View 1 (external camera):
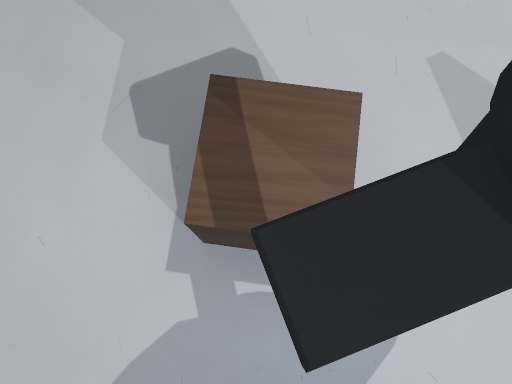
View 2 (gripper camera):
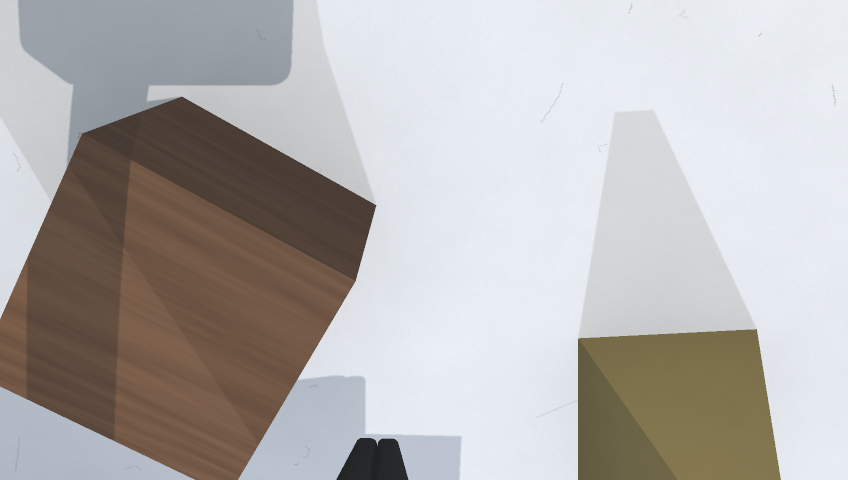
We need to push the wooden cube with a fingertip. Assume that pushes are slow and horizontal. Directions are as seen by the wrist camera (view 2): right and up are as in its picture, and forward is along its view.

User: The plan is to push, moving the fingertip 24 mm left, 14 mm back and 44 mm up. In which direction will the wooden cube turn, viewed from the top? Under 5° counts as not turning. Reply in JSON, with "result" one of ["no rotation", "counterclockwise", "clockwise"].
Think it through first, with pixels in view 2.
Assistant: The push goes from (377, 468) to (260, 284).
In view 2, it goes mostly up.
The center of mass is at (203, 278). Projected to the push's height, it's at (191, 292).
The push's line passes right of the center of mass.
Pushing up, right of the center of mass, turns it counterclockwise.
Answer: {"result": "counterclockwise"}

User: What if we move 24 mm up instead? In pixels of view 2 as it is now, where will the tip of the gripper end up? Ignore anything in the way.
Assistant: (377, 367)

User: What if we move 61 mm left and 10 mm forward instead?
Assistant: (134, 455)

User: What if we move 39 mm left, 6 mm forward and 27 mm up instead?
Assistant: (217, 350)

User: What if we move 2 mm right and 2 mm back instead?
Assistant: (386, 470)

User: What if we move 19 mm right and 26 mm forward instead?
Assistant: (453, 438)
